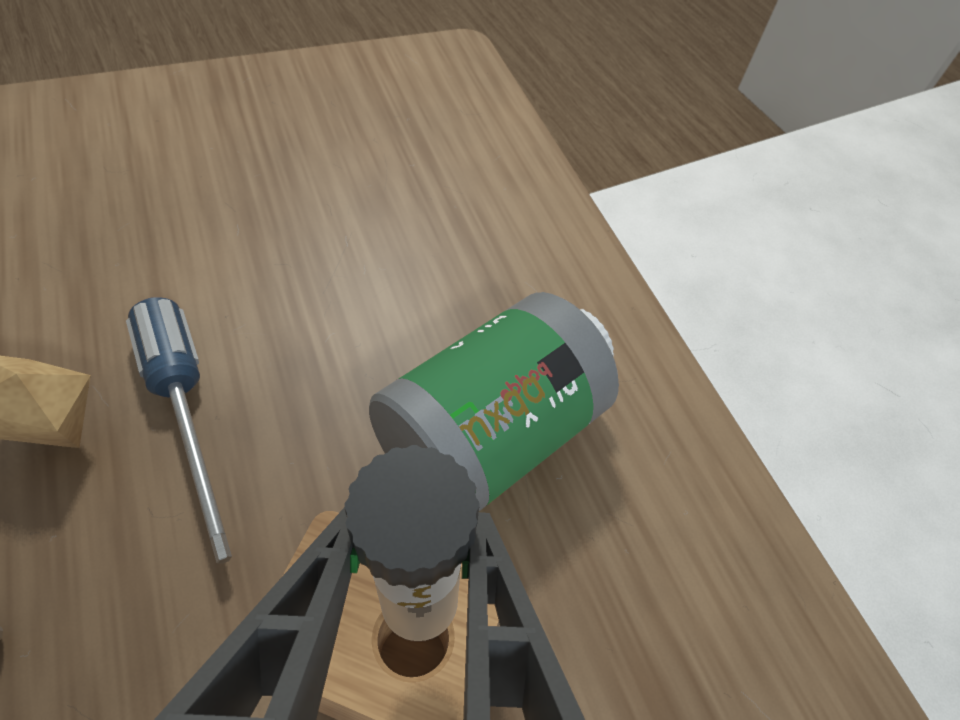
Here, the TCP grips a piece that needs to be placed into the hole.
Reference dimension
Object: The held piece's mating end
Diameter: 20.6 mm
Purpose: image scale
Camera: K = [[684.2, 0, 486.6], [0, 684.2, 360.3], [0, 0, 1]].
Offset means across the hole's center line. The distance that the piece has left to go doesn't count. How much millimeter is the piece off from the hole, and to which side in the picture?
1 mm to the right

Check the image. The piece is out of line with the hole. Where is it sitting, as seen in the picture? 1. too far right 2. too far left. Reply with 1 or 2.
1

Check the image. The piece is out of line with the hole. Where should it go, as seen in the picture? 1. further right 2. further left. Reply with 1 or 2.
2

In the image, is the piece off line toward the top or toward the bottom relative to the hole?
Toward the top

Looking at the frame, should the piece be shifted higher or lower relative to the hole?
Lower

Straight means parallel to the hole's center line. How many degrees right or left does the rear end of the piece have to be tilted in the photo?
2° right.
